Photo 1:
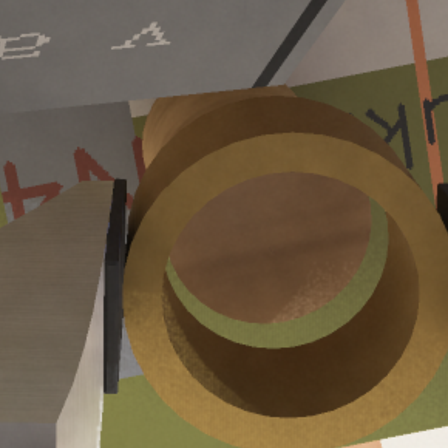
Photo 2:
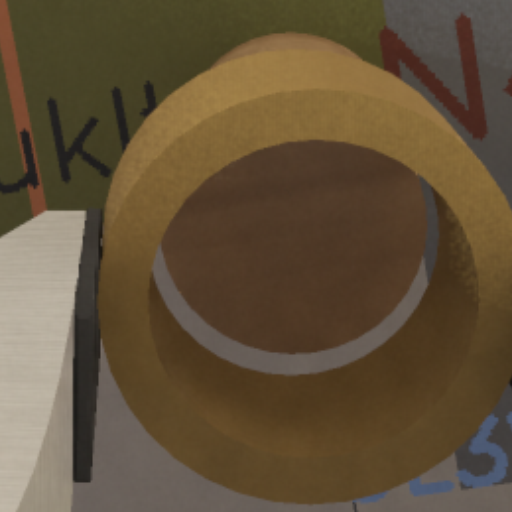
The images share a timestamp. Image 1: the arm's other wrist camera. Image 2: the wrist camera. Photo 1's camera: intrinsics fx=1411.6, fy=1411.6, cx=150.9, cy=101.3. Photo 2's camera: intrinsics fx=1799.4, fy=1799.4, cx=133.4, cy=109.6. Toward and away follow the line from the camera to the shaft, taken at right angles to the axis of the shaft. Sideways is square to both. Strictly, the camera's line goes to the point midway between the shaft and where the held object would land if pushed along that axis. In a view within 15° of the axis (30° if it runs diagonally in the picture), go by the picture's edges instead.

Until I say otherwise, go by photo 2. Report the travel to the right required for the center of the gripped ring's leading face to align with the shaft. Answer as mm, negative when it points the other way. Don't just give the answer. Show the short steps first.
Leading end at [293, 236], shaft at [292, 225]
Gap along the axis ≈ 4.8 mm
Pushed straight on, it lands at [292, 222]
Its miss has a component of 0.5 px to the right
Scale that way ≈ 11.97 px/mm
Offset = 0.5 / 11.97 = 0.0 mm
=> 0.0

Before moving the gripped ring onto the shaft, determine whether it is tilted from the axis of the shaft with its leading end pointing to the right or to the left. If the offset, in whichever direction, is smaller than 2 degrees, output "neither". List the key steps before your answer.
Leading end at [293, 236]
10 mm back along its center line: [303, 270]
If it were straight, that would be at [294, 268]
The difference has a component of 9.9 px to the right
At about 13.25 px/mm, that's 9.9 / 13.25 = 0.7 mm
Its back end leans asin(0.7 / 10) = 4° that way, so its leading end points to the left
=> Left

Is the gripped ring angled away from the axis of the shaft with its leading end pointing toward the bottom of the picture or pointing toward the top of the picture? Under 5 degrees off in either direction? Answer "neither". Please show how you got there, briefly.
Leading end at [293, 236]
10 mm back along its center line: [303, 270]
If it were straight, that would be at [294, 268]
The difference has a component of 1.7 px toward the bottom of the picture
At about 12.78 px/mm, that's 1.7 / 12.78 = 0.1 mm
Its back end leans asin(0.1 / 10) = 1° that way, so its leading end points toward the top of the picture
=> neither

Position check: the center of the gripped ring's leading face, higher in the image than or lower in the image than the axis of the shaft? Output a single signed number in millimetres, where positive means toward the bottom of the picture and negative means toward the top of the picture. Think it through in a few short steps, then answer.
Leading end at [293, 236], shaft at [292, 225]
Gap along the axis ≈ 4.8 mm
Pushed straight on, it lands at [292, 222]
Its miss has a component of 3.5 px toward the top of the picture
Scale that way ≈ 11.6 px/mm
Offset = 3.5 / 11.6 = 0.3 mm
=> -0.3
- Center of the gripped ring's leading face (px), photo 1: [274, 240]
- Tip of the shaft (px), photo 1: [268, 224]
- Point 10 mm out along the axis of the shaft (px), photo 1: [283, 253]
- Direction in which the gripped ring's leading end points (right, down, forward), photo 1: [0.01, -0.19, 0.98]
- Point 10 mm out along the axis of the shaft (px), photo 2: [292, 256]
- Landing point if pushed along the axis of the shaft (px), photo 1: [268, 227]

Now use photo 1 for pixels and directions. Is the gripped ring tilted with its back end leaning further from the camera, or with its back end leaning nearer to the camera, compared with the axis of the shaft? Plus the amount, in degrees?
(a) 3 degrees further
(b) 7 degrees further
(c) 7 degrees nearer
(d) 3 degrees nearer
d
